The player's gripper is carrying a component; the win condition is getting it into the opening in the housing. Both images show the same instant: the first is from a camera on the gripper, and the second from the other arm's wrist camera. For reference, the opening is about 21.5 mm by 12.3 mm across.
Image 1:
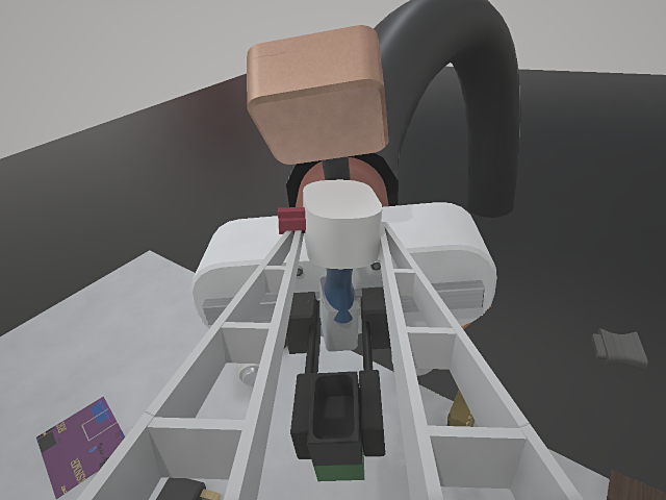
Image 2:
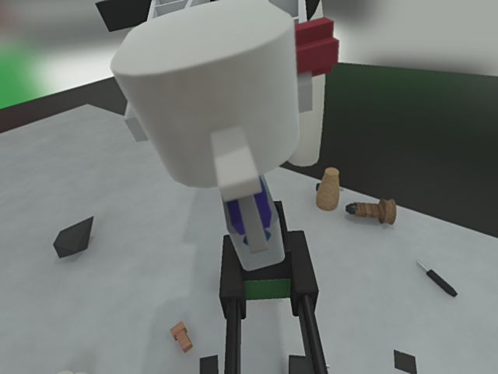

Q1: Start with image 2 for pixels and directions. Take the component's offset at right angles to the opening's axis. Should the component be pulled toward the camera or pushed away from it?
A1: pushed

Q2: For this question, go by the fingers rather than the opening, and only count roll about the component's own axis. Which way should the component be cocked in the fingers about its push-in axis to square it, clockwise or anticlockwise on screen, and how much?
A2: clockwise, 9°

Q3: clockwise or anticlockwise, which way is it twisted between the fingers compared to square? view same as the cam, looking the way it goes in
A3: anticlockwise

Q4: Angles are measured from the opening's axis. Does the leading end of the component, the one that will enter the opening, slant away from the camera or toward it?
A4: away

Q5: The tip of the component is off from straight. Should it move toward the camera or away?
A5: toward

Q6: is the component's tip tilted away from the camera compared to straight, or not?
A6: yes

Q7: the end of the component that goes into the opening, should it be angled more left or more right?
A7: left

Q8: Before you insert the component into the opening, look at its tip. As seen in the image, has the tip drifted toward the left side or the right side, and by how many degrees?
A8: The right side, 7 degrees

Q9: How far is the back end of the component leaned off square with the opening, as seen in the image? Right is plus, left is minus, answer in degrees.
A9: -7°

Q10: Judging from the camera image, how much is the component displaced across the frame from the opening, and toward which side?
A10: 2 mm toward the left

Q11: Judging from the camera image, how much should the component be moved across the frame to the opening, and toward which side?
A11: 2 mm toward the right

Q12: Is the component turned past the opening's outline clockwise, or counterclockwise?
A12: counterclockwise
